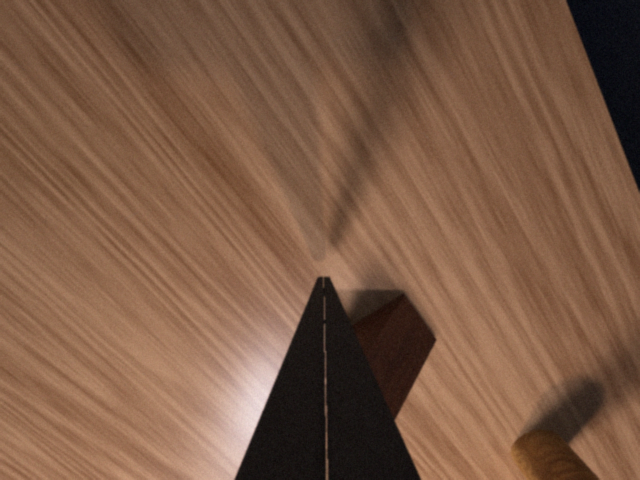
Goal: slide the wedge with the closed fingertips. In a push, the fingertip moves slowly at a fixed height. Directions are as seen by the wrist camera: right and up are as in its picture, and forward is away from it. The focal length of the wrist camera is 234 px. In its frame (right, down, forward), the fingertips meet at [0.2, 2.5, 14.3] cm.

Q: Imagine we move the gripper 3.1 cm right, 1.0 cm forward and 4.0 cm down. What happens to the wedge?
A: It slides along with almost no turn.

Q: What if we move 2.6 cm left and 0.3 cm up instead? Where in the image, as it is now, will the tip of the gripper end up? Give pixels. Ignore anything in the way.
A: [281, 276]
